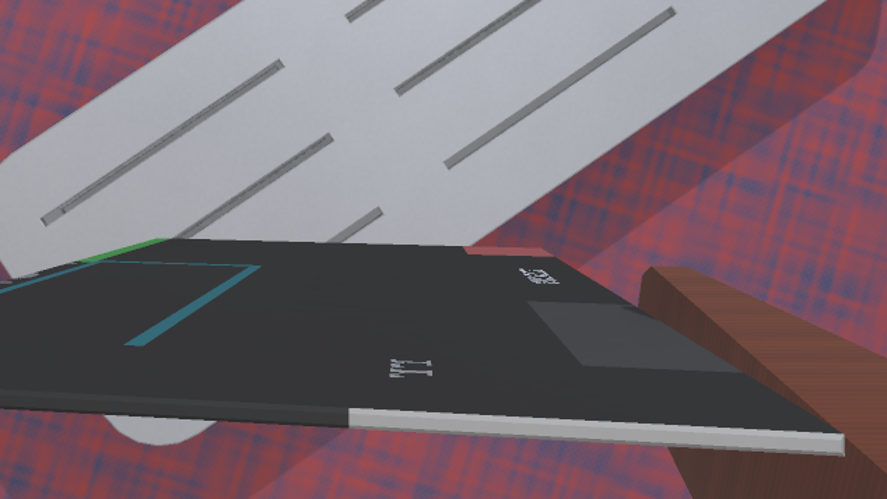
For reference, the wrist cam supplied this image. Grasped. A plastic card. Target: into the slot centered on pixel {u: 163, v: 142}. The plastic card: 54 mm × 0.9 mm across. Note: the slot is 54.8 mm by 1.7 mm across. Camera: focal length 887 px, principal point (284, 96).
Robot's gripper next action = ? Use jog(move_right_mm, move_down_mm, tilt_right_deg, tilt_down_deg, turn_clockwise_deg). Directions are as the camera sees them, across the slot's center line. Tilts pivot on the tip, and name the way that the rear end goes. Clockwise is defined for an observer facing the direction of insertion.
jog(-29.8, -13.7, 10, 3, -35)
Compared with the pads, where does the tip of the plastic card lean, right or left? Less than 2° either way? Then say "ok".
Right
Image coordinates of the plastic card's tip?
(343, 246)
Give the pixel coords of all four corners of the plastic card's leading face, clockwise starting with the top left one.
(167, 238), (530, 247), (530, 254), (167, 244)
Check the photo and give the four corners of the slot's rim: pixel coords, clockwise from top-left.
(42, 217), (276, 61), (281, 68), (47, 224)
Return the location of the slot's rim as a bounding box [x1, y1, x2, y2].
[42, 61, 281, 224]
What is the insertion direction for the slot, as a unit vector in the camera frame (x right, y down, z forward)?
[-0.04, 0.03, 1.00]
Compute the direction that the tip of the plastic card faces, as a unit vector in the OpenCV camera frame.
[0.14, 0.08, 0.99]
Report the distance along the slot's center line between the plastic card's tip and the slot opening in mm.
Unclear when looking along the axis: about 36 to 54 mm. A side view would help.
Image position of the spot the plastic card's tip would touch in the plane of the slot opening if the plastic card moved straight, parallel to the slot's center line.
(318, 213)
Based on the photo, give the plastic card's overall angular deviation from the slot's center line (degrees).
11°
